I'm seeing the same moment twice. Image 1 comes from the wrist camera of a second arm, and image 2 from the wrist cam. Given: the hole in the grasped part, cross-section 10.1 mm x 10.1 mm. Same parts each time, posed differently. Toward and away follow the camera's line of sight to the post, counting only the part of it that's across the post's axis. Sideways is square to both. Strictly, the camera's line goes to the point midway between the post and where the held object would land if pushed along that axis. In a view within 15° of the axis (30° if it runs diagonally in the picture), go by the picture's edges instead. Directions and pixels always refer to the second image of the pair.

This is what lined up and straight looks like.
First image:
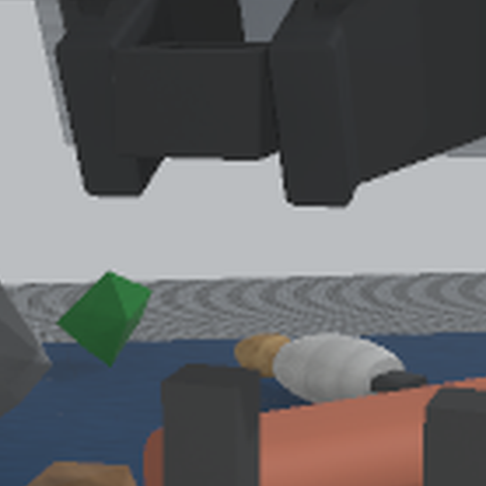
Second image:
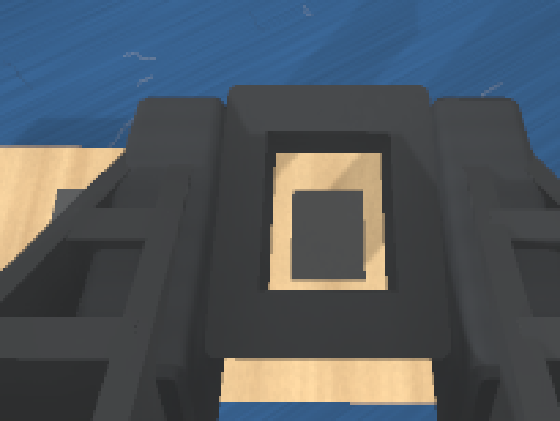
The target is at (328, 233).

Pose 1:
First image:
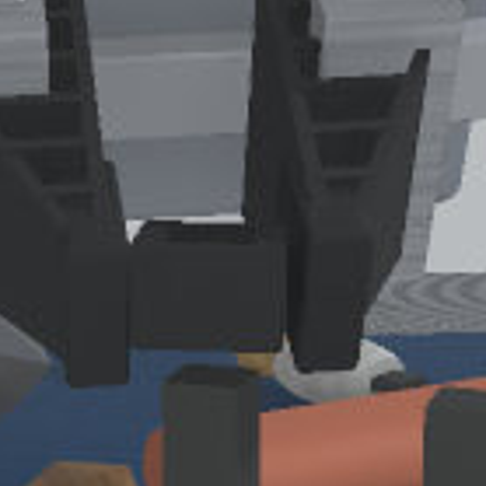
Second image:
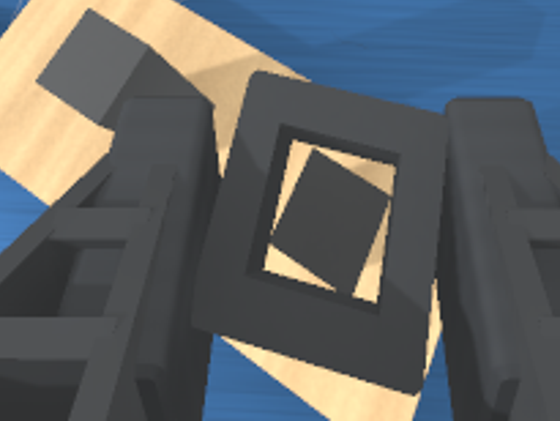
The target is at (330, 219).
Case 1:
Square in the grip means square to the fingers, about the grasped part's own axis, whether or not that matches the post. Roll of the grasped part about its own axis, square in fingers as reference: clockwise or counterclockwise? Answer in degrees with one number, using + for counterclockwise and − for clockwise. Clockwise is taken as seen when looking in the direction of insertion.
-13
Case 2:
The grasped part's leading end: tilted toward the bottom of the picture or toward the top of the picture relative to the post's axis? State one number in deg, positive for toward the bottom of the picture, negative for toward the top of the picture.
1
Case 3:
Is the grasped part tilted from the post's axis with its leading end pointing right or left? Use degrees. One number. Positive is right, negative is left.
1
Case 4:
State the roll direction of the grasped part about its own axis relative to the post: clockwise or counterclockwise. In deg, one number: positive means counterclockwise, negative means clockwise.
15

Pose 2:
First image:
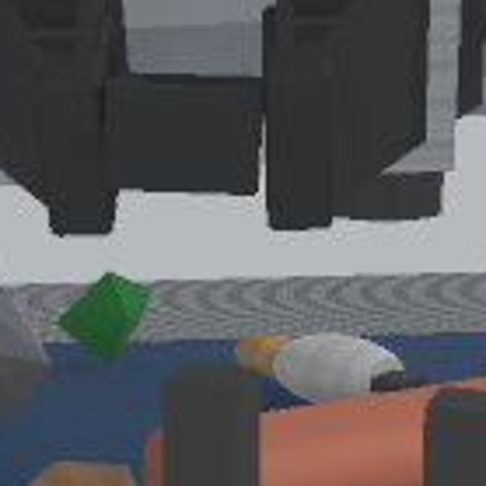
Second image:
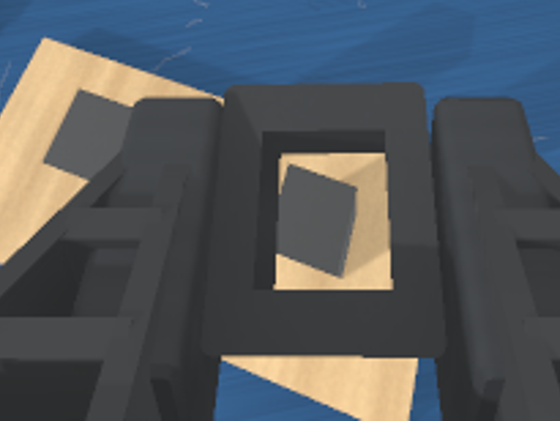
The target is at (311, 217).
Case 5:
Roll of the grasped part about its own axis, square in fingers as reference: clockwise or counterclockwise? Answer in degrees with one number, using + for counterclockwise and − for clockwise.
0
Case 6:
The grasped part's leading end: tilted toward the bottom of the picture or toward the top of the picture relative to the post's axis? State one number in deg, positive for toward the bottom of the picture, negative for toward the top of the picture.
0
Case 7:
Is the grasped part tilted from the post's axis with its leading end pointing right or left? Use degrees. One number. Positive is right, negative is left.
2
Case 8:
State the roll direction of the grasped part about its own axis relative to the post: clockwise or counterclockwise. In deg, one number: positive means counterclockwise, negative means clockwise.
17

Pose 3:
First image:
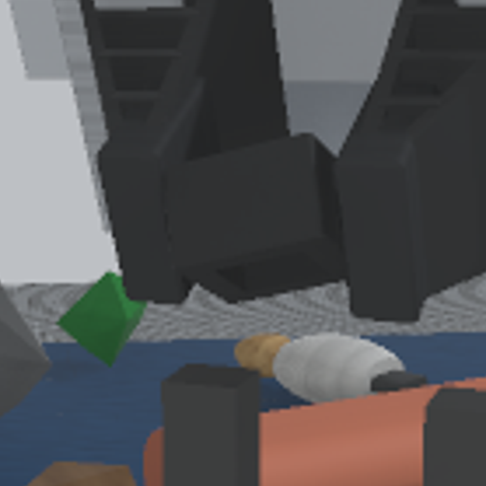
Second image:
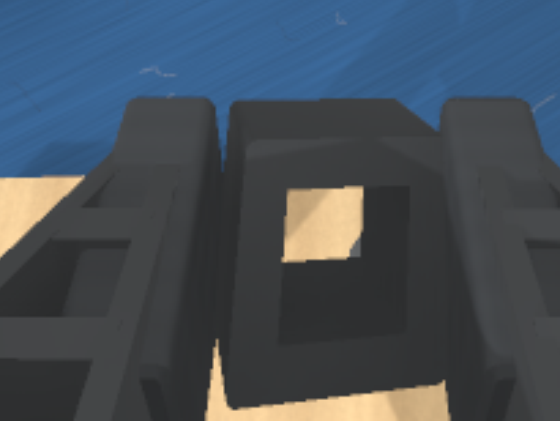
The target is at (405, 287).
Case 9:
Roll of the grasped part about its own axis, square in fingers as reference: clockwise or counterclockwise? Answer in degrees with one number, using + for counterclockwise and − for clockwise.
-3
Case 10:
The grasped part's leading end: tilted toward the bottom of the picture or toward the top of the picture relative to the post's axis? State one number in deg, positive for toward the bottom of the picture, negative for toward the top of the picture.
-25
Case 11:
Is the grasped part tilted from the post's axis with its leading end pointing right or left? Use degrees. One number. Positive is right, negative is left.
-15
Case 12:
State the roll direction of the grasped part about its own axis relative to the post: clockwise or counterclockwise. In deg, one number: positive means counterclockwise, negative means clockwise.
-1

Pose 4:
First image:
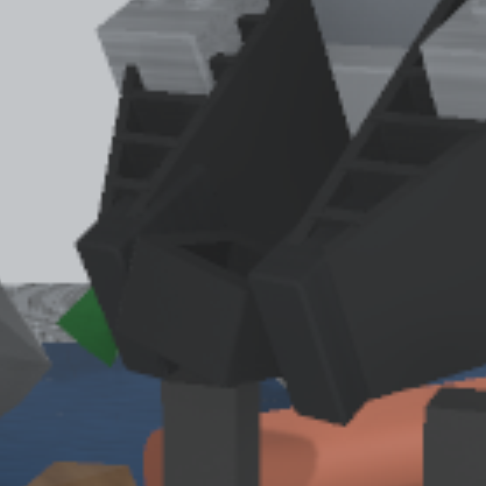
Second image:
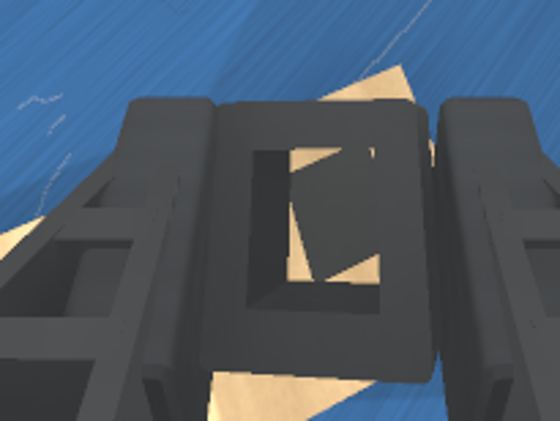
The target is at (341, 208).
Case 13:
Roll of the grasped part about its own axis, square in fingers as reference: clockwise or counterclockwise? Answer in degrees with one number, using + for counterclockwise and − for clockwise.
1
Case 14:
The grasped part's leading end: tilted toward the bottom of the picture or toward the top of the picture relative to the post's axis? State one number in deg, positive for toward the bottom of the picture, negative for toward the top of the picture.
-5
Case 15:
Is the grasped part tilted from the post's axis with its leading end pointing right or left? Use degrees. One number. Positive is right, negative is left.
14
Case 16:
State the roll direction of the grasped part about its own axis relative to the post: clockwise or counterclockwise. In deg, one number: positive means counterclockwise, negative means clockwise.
-21

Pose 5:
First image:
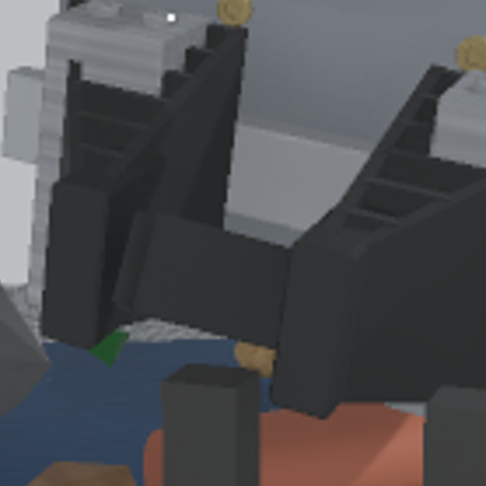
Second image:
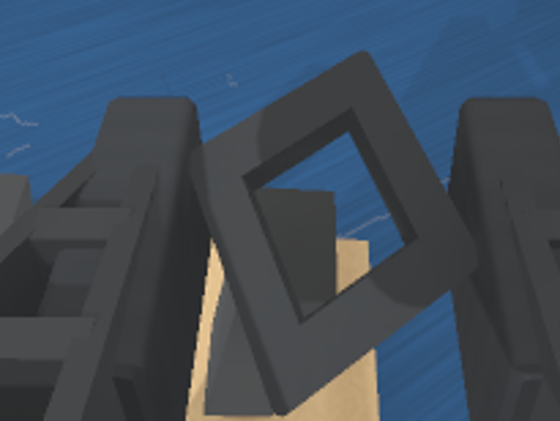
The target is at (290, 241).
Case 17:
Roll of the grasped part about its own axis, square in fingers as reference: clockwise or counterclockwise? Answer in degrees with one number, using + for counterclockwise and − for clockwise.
29
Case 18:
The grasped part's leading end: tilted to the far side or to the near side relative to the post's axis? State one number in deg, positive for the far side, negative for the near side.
19
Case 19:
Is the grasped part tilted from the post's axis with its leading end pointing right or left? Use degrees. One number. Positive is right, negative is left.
2
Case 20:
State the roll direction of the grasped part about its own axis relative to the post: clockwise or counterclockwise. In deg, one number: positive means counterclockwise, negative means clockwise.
29
